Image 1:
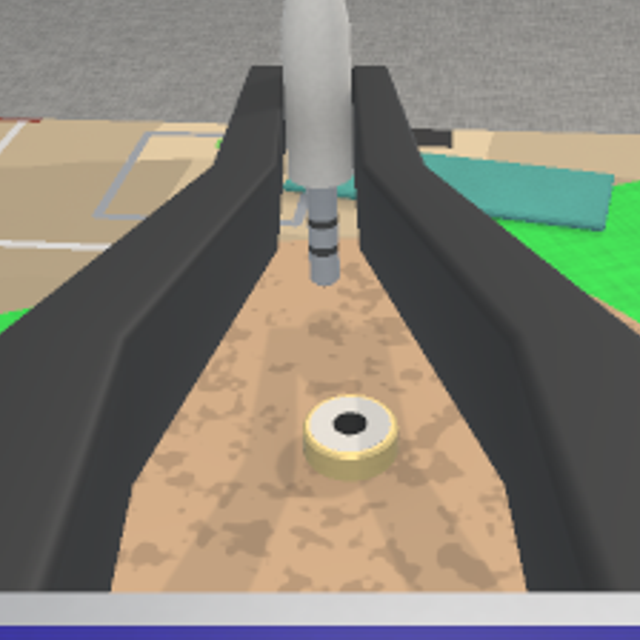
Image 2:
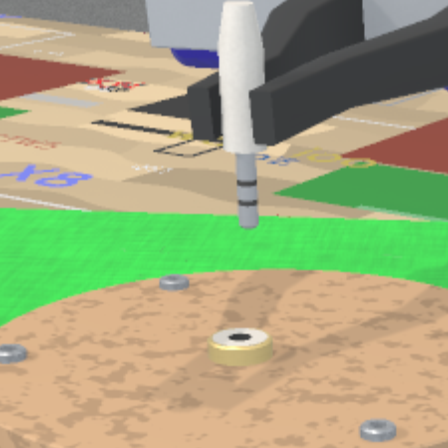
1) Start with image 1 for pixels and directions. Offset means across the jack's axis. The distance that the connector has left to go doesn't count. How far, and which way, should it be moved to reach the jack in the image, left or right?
2.4 mm right
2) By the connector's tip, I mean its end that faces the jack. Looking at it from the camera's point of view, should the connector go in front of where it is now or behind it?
behind
